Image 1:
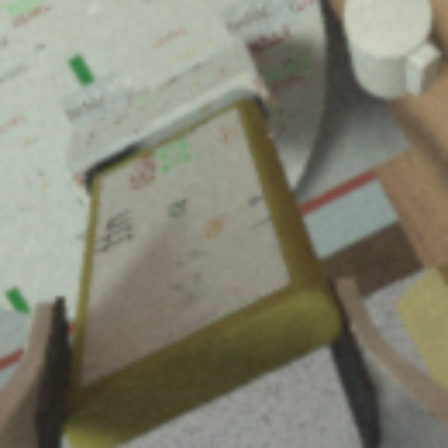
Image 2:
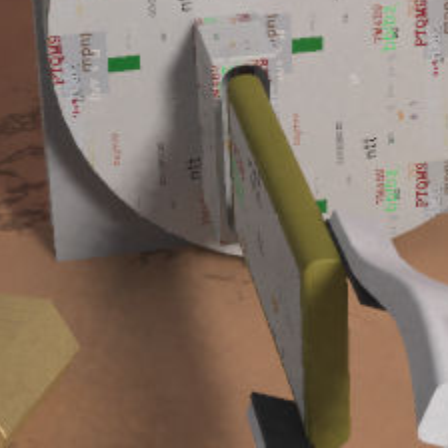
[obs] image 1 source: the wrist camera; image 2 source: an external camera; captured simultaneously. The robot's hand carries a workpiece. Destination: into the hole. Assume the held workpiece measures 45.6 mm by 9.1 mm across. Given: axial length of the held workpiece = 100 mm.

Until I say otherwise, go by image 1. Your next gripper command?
It's lined up and straight, so push it straight in.
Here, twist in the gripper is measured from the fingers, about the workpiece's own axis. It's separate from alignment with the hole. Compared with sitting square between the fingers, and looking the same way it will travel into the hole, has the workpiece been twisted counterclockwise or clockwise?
counterclockwise
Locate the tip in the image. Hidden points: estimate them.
[177, 152]
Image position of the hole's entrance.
[174, 149]
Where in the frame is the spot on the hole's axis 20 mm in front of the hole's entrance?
[177, 178]
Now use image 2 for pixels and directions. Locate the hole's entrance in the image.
[248, 151]
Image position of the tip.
[246, 154]
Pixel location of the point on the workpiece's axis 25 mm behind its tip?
[263, 197]
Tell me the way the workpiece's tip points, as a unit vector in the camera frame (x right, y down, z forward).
[-0.23, -0.32, 0.92]
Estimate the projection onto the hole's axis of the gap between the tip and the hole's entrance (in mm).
1
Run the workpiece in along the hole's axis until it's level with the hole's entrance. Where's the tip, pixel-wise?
[245, 153]
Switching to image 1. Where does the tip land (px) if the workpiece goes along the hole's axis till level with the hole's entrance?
[176, 150]
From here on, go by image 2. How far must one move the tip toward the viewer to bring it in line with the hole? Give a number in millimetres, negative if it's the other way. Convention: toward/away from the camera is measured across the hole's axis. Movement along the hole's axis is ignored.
0
